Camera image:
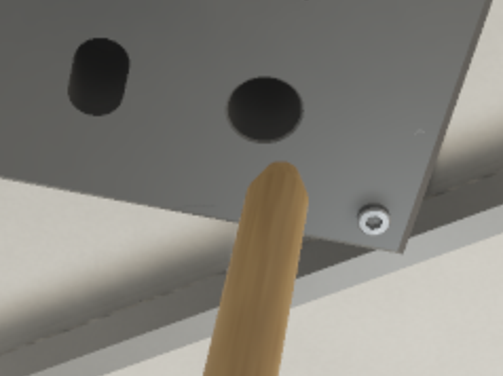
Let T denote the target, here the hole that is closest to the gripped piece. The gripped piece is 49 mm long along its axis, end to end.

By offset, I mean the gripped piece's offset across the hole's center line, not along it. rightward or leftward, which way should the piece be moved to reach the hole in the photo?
leftward
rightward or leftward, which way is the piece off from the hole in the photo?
rightward
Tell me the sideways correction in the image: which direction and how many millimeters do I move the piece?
Left, 1.7 mm
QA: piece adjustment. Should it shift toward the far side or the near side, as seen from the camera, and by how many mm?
Far side, 2.7 mm
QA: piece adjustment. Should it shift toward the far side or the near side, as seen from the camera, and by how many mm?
Far side, 2.7 mm
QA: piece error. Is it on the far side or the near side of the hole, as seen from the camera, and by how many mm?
Near side, 2.7 mm
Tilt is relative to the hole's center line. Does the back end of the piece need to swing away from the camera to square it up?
No
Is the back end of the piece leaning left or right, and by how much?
Left, 8.7°
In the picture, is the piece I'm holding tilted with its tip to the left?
No
